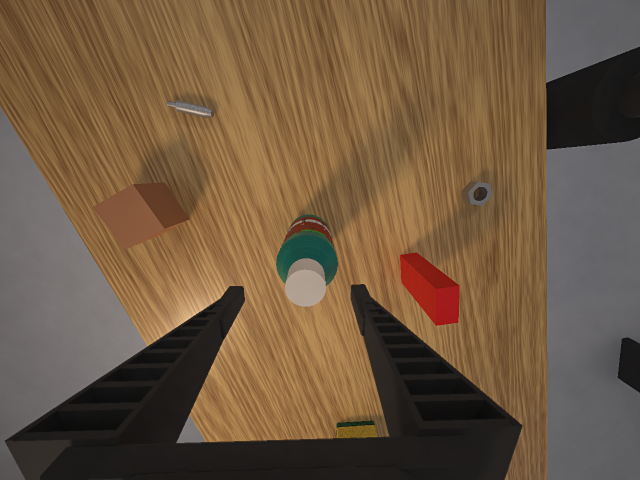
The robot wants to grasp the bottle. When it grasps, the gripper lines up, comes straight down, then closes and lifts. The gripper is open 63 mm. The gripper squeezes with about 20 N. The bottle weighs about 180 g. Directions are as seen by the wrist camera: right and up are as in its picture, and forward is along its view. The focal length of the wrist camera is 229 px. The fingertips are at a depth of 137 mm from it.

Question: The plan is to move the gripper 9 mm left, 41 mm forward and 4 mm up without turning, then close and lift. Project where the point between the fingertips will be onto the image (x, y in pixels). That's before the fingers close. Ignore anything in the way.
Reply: [291, 275]

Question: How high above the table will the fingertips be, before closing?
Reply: 118 mm

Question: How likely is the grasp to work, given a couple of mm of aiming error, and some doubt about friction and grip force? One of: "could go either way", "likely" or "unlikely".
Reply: likely

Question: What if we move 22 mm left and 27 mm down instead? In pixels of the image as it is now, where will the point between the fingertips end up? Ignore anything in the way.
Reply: [261, 338]

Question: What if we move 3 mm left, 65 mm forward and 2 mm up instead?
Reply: [301, 273]

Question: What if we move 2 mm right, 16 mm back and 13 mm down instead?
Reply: [298, 325]
